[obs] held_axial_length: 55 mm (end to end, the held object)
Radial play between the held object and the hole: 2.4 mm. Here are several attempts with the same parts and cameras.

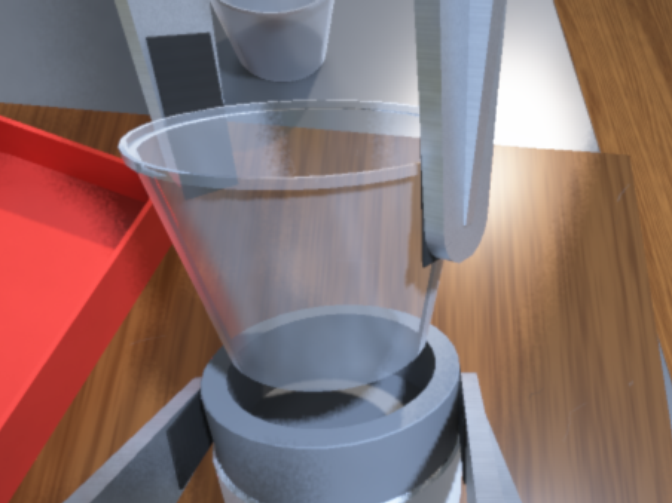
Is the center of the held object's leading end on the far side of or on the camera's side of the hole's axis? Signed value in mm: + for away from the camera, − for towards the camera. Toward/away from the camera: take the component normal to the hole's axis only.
0.0
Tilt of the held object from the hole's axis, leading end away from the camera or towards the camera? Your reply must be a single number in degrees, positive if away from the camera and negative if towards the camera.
0
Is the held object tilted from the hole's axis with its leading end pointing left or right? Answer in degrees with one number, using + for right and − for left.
0
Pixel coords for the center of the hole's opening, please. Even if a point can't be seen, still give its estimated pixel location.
[333, 363]
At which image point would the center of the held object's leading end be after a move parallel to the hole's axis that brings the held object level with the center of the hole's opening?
[333, 363]

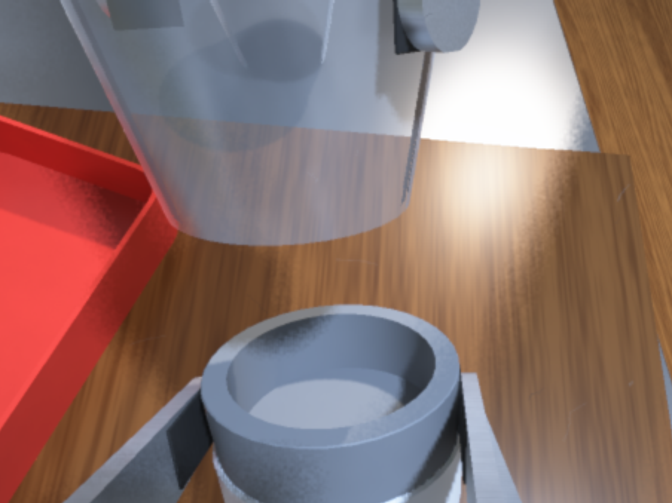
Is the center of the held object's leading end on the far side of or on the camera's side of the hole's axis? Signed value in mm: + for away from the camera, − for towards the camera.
-5.6
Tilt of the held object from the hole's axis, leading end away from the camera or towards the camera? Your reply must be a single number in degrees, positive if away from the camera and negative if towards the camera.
0
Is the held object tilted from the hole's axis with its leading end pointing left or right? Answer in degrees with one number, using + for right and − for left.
0
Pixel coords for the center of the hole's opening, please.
[333, 363]
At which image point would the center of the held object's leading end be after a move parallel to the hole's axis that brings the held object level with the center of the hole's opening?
[316, 376]

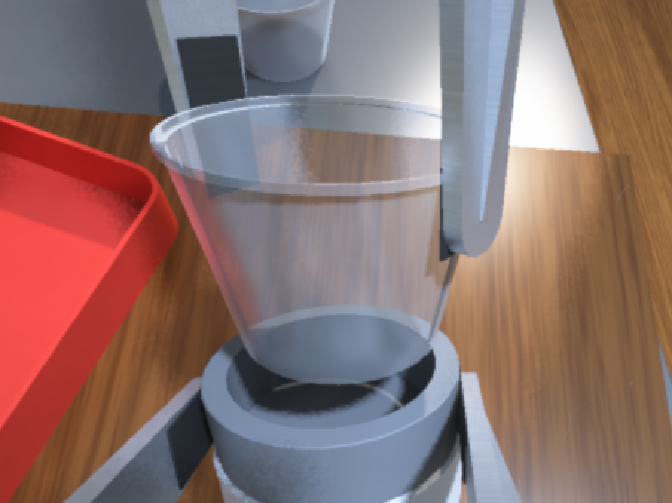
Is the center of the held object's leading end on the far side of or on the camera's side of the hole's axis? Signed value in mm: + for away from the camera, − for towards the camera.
4.3
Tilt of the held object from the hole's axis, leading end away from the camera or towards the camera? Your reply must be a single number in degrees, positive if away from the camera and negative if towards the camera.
2
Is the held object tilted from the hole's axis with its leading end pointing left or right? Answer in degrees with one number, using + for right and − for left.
-2
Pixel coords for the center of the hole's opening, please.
[333, 363]
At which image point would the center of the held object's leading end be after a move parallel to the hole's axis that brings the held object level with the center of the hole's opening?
[345, 354]

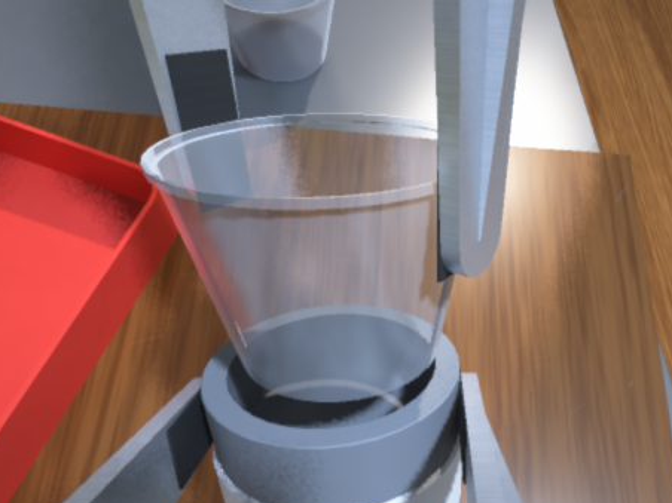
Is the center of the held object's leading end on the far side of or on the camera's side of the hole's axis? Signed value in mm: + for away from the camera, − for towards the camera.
0.1
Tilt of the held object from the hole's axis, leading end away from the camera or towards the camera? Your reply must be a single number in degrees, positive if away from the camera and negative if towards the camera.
0
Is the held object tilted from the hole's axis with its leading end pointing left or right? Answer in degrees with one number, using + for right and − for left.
0
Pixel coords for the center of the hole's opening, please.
[333, 363]
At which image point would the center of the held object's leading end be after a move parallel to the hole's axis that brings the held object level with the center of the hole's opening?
[344, 361]

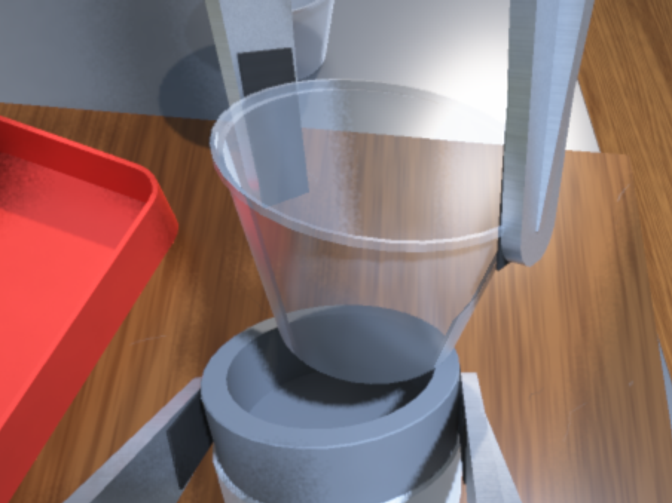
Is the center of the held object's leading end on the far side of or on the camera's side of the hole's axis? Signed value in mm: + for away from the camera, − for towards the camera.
12.7
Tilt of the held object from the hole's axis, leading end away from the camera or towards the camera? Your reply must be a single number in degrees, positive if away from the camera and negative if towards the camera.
14
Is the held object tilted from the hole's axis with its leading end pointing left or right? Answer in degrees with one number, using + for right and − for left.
-6
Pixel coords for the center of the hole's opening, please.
[333, 363]
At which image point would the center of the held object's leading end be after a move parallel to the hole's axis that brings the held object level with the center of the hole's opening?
[371, 337]

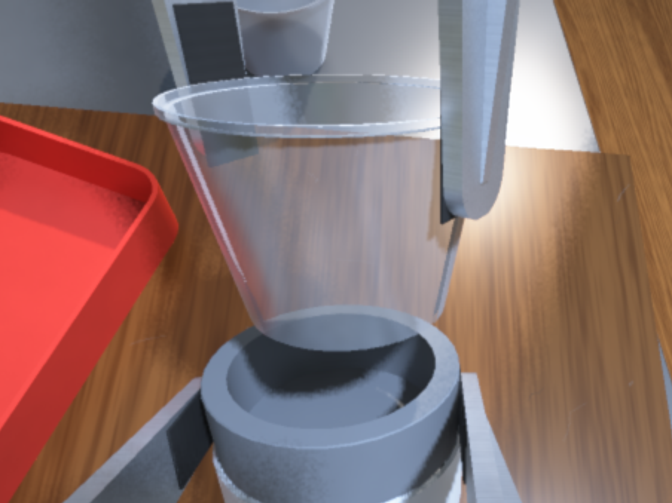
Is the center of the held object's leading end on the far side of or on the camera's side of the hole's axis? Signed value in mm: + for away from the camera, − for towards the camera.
6.7
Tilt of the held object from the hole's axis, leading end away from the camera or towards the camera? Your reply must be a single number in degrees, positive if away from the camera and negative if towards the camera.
-1
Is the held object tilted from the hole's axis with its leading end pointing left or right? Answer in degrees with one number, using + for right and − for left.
-1
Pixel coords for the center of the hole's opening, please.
[333, 363]
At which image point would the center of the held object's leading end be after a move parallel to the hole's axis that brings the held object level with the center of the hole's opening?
[353, 348]

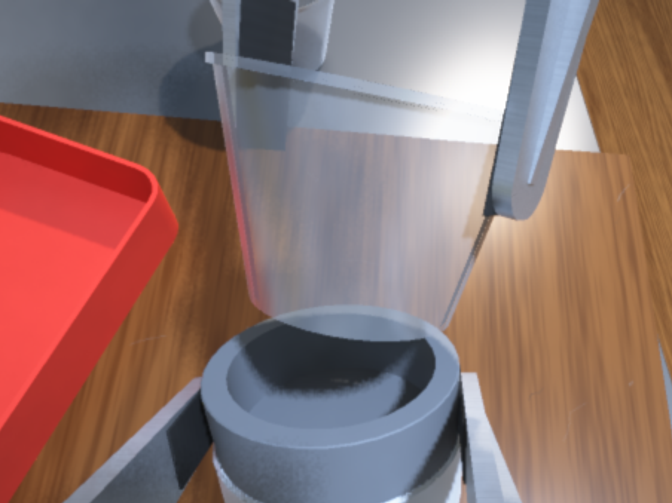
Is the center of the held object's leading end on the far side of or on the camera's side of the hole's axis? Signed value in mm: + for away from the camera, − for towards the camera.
1.1
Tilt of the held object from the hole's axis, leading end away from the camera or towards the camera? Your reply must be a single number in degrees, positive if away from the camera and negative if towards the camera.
-8
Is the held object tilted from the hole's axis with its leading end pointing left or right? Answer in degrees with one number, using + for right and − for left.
-12
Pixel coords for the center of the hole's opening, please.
[333, 363]
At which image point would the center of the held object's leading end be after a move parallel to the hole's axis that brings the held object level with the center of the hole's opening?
[358, 358]

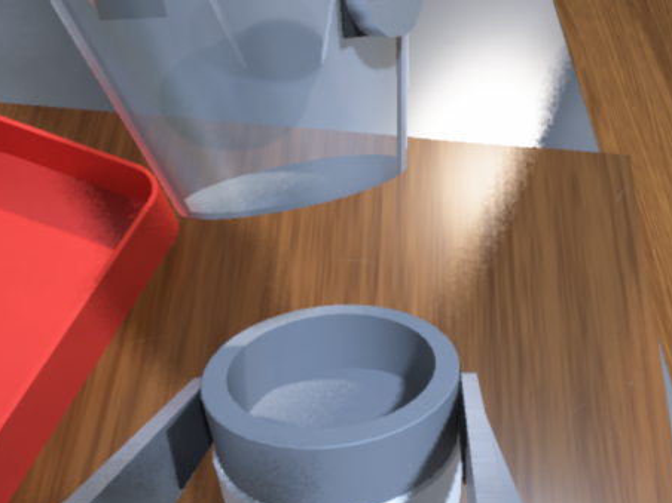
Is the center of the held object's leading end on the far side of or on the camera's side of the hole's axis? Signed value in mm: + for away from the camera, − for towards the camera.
1.2
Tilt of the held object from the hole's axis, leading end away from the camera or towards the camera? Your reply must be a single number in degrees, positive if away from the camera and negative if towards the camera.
-6
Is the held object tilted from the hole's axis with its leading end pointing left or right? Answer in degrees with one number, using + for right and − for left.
8
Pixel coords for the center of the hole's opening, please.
[333, 363]
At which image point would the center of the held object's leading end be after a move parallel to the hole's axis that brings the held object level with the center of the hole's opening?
[318, 362]
